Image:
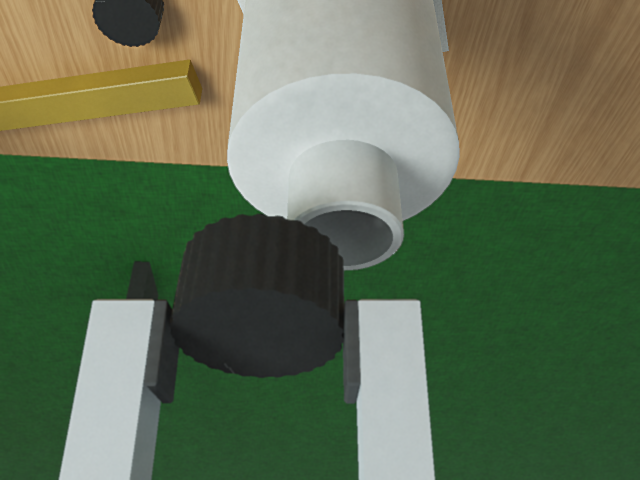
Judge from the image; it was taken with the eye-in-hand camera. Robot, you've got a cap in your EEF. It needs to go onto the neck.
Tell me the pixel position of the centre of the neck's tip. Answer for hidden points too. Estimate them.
(345, 239)
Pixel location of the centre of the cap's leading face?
(264, 266)
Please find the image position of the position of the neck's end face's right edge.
(400, 240)
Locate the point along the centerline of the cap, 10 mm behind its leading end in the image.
(260, 309)
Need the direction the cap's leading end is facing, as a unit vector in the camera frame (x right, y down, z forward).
[0.02, -0.77, 0.63]
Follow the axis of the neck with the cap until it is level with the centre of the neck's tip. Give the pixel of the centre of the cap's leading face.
(267, 219)
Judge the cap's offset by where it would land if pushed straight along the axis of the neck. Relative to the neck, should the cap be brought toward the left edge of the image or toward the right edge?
It should be brought toward the right edge.
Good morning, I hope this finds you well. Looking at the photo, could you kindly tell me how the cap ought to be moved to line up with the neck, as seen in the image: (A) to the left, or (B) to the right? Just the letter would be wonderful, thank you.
B
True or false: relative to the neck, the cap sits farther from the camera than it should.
False
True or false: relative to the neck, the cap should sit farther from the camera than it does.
True
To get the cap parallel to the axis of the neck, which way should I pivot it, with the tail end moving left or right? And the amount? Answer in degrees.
right, 1 deg
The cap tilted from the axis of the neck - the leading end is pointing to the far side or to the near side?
far side
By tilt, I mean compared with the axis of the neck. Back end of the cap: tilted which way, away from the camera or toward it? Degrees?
Toward the camera, 4°
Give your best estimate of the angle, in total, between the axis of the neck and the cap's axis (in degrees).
4 deg
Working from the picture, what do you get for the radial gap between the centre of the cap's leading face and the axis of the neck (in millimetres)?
18 mm
